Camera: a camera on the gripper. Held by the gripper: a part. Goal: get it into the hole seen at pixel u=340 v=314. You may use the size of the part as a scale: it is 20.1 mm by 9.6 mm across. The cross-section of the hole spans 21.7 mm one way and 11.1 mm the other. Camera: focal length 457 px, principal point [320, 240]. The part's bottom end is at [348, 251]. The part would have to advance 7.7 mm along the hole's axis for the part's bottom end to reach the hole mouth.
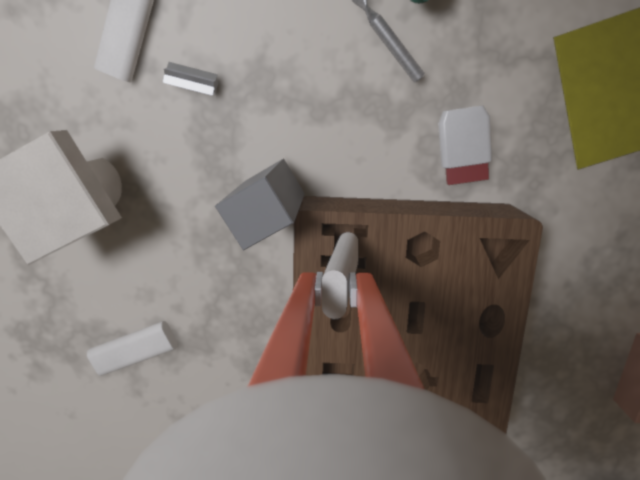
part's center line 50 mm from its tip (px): [335, 290]
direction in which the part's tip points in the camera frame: [0.16, -0.28, 0.95]
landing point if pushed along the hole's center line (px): [348, 247]
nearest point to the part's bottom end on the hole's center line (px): [340, 321]
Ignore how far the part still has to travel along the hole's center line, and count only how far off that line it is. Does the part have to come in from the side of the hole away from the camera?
No
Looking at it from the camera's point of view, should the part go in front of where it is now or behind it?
behind
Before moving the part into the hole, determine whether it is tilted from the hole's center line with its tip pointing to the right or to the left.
right
